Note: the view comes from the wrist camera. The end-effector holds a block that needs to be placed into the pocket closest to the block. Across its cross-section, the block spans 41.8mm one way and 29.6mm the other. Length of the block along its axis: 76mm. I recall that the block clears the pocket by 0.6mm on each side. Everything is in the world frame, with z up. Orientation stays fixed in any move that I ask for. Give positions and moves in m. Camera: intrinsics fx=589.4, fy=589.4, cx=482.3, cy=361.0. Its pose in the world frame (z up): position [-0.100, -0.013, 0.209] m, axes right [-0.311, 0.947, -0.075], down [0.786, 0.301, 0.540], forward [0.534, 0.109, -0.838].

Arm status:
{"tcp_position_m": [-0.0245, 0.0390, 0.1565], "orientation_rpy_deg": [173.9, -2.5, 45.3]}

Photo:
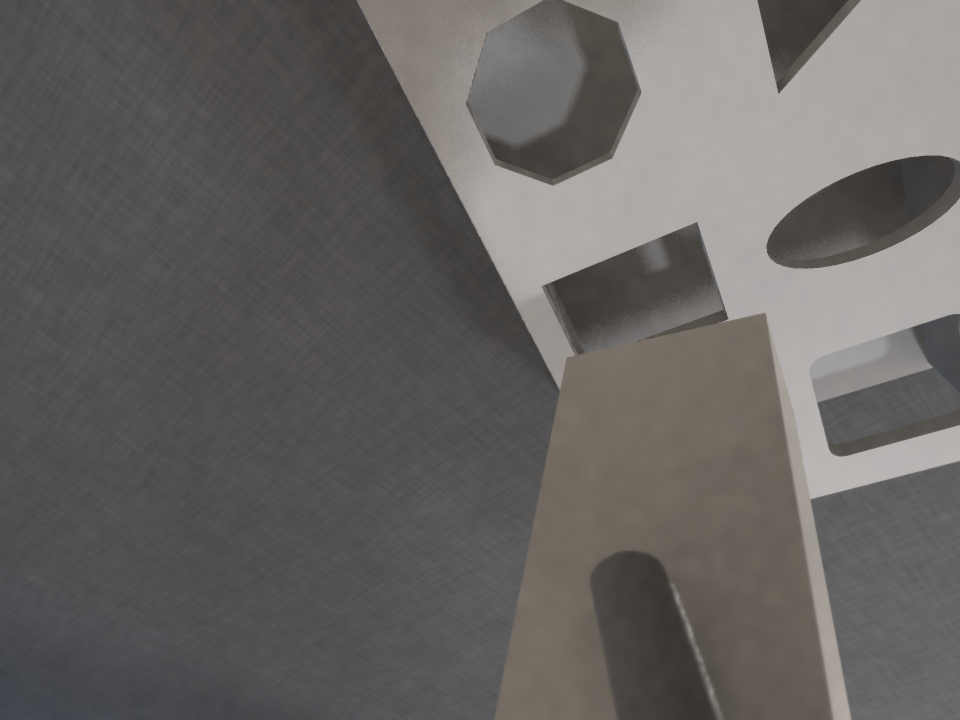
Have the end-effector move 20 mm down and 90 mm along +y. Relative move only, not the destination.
[0.0000, 0.0900, -0.0200]
